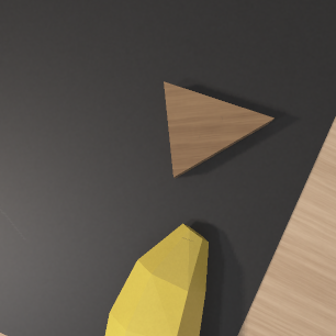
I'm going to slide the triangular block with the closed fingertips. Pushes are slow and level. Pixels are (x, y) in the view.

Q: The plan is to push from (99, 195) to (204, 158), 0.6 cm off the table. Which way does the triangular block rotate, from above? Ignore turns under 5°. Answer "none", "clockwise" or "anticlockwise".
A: anticlockwise
